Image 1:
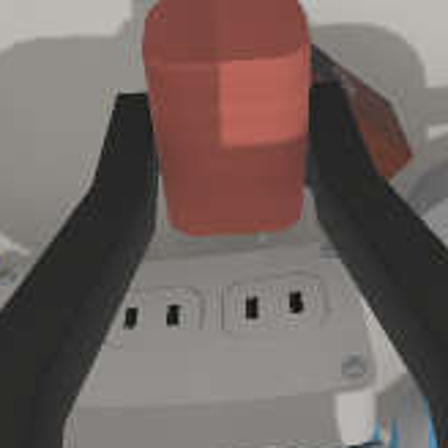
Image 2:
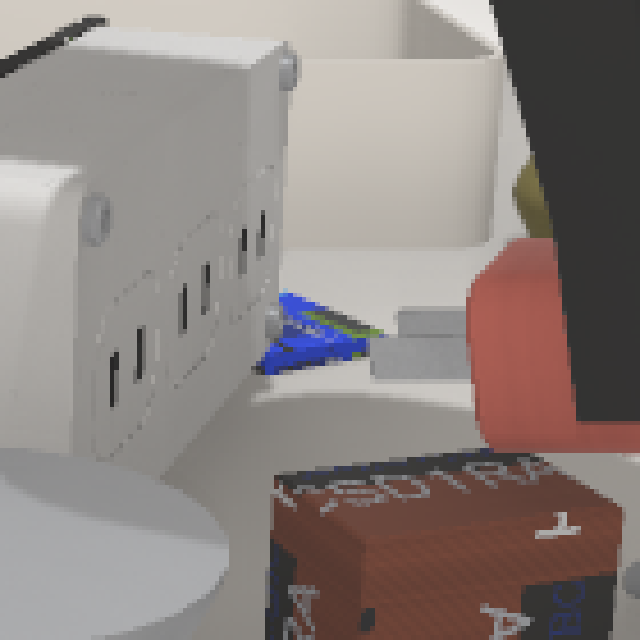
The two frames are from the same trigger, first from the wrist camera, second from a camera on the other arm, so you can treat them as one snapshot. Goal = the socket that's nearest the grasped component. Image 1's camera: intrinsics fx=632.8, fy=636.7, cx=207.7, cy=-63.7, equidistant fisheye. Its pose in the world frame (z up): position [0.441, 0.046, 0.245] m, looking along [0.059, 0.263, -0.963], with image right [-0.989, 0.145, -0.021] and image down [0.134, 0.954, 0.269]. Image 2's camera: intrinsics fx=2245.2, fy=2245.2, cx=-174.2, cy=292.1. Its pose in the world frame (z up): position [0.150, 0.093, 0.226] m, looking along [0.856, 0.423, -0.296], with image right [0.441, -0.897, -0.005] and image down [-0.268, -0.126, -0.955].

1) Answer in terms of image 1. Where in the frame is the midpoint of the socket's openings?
[274, 305]
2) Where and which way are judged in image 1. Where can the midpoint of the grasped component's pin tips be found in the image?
[236, 236]
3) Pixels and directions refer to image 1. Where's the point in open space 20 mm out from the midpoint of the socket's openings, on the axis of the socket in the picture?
[265, 258]
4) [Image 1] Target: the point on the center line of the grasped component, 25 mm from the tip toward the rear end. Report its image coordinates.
[233, 169]
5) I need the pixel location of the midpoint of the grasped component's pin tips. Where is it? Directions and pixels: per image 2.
[384, 345]
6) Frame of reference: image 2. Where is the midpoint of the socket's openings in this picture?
[127, 366]
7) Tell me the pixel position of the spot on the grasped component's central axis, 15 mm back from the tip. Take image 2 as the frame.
[491, 343]
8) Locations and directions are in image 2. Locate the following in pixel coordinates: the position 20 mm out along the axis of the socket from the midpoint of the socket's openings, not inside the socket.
[262, 385]
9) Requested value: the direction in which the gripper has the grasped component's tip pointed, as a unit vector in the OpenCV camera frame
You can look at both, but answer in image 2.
[-0.84, 0.03, 0.54]
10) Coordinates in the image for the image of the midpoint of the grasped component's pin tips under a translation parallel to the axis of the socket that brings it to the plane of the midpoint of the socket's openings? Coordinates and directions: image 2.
[140, 314]
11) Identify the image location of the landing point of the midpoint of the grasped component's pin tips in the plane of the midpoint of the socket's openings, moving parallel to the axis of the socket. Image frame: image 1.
[255, 324]
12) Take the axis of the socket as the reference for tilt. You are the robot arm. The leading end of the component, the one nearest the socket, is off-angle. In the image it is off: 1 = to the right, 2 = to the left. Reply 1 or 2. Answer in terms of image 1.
2
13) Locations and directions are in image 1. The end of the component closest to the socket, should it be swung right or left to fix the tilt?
It should be swung right.
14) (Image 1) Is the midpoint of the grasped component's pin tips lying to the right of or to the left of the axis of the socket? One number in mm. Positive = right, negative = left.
-6.3
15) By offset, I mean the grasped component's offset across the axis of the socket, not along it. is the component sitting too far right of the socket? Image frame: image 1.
no
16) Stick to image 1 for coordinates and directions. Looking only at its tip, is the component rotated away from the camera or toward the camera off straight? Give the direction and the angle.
Away from the camera, 11°
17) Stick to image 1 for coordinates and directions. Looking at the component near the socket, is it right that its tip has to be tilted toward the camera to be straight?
Yes
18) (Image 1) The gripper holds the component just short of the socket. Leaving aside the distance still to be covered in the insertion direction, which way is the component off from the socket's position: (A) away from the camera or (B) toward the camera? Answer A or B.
B
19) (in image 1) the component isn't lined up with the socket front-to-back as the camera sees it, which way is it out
forward, toward the camera
